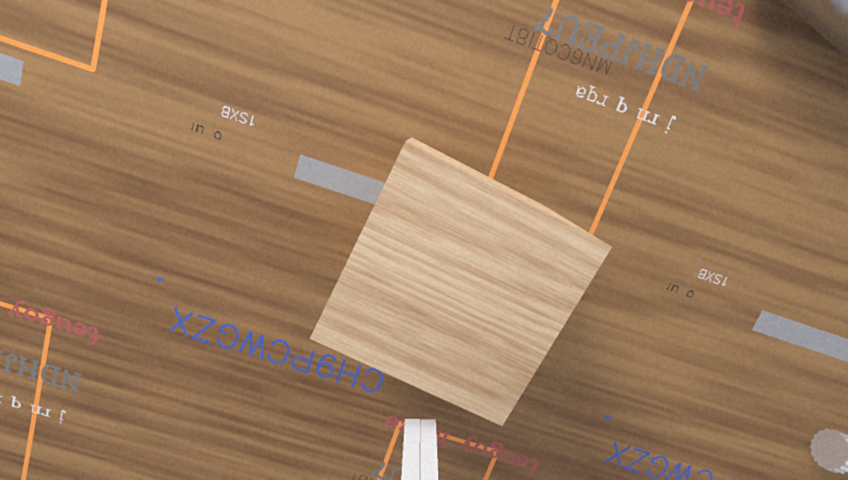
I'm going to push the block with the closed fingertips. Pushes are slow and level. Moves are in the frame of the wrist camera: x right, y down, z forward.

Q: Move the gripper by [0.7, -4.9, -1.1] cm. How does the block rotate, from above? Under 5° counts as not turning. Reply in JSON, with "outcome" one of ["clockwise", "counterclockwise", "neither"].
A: {"outcome": "neither"}

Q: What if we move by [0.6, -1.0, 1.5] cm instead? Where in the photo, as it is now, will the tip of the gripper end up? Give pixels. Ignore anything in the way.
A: [442, 394]
